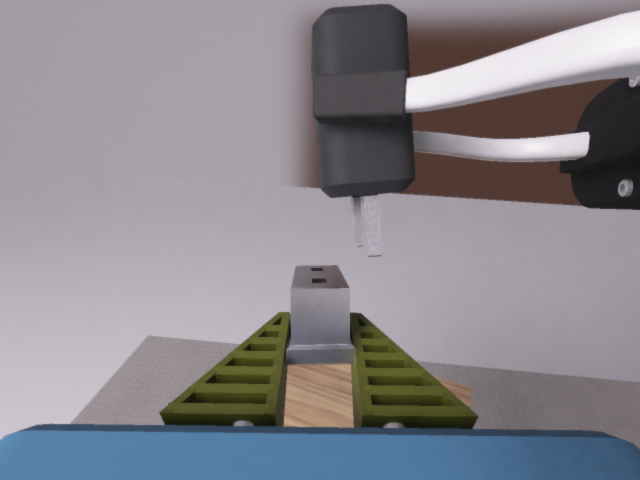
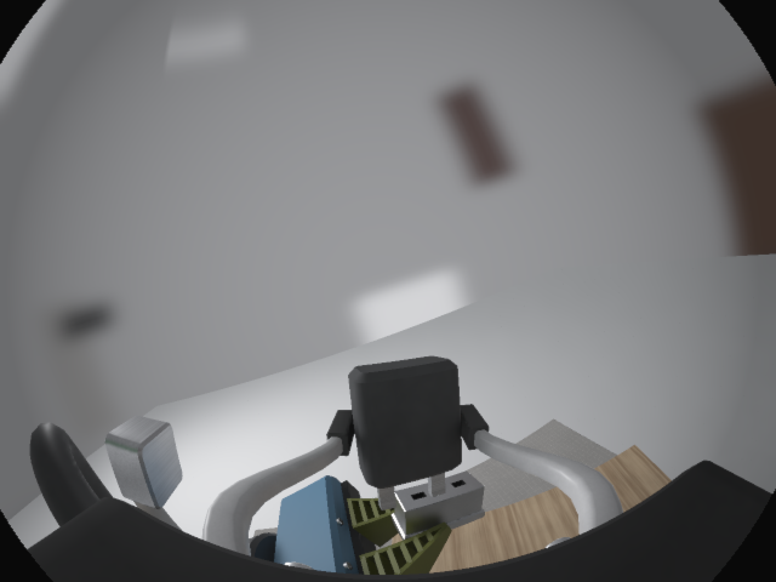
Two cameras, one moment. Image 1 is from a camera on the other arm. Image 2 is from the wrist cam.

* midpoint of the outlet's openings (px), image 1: (318, 274)
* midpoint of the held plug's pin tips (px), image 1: (366, 250)
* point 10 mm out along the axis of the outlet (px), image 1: (317, 246)
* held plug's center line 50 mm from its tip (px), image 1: (354, 80)
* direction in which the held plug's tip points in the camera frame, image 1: [0.08, 0.99, 0.10]
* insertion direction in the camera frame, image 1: [0.01, 1.00, 0.09]
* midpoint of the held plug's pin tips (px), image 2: (413, 500)
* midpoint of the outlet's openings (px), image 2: (439, 489)
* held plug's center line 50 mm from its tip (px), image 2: (404, 394)
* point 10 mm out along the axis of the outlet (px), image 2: (439, 475)
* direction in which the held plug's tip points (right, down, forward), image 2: [0.09, 0.99, -0.13]
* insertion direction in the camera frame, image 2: [0.06, 1.00, -0.06]
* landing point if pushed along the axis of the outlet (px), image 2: (413, 517)
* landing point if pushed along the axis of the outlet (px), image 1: (366, 285)
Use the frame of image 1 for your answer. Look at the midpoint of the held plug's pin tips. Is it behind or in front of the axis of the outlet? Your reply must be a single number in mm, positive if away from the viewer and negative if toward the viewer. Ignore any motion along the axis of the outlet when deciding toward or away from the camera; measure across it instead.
-17.8
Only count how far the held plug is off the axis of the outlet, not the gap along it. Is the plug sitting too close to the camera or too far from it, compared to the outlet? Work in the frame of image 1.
Too close
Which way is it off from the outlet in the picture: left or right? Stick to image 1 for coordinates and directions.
Right
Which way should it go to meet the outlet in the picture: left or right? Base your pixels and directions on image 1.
Left
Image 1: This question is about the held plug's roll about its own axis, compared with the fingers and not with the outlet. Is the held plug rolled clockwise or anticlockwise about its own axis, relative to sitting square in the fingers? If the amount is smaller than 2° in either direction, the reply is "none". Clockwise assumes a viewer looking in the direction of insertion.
anticlockwise
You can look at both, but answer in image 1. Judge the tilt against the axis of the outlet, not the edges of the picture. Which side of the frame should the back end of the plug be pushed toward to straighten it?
Right
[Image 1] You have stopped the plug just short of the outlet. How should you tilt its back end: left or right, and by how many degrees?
Right, 4°
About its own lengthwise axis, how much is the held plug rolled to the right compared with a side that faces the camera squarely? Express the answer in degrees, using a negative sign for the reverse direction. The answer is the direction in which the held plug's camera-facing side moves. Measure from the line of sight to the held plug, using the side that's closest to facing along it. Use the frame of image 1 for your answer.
9
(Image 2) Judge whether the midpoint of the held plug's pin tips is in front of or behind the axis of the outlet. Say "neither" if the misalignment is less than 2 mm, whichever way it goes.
in front
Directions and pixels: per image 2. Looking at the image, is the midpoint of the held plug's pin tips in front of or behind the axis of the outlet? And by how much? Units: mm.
in front, 20.8 mm
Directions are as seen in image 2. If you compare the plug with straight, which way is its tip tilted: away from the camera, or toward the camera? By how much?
Toward the camera, 3 degrees
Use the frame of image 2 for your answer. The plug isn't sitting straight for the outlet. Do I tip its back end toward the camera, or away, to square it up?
Toward
